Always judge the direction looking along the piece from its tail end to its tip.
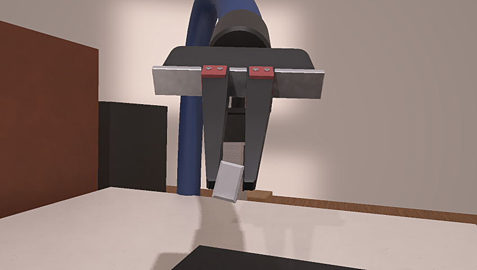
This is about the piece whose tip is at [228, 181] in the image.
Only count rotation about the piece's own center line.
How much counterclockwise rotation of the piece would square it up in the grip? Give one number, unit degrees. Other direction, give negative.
-12
